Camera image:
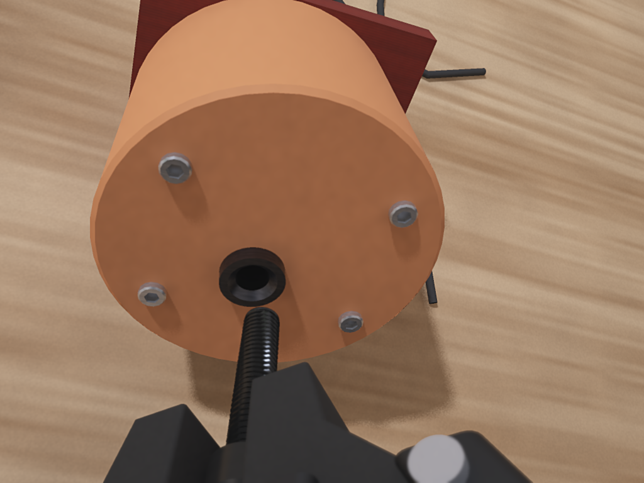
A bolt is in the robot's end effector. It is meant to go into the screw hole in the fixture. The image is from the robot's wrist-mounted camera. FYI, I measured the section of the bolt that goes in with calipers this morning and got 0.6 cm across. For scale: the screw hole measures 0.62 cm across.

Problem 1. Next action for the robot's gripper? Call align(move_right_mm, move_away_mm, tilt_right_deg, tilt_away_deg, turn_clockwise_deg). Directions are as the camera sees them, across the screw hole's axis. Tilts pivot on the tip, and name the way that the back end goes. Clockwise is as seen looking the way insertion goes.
align(-1.4, 2.5, 5, 8, 0)
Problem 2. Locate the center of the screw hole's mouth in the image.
(252,283)
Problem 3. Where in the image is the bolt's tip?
(262,320)
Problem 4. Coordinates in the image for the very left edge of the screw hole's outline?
(235,284)
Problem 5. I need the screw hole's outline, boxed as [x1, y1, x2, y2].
[235, 270, 269, 295]
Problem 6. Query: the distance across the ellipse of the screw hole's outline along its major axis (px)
34 px
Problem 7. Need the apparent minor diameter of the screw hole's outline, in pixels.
25 px
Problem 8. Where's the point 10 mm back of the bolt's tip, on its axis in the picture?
(257,362)
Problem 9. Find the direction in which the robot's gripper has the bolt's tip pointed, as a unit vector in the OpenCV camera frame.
[-0.02, -0.51, 0.86]
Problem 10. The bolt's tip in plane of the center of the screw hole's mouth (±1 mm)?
no
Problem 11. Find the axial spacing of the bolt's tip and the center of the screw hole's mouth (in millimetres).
11.6 mm
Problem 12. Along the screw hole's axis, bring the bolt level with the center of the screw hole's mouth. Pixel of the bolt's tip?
(260,272)
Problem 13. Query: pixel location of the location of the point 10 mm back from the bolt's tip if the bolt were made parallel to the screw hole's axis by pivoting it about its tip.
(264,369)
